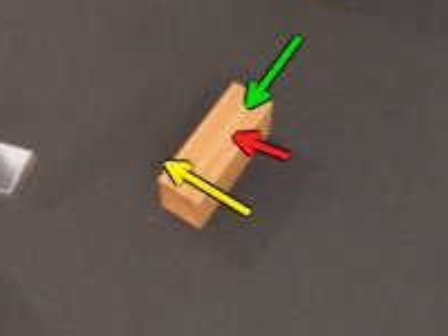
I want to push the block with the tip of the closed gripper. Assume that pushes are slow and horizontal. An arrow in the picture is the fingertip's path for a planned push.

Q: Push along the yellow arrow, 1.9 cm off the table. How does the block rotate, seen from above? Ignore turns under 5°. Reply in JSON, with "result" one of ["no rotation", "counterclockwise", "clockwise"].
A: {"result": "clockwise"}

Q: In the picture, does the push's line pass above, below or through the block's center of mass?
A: Below it

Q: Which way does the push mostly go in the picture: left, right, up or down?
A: left

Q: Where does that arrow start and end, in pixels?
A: From (247, 212) to (168, 164)
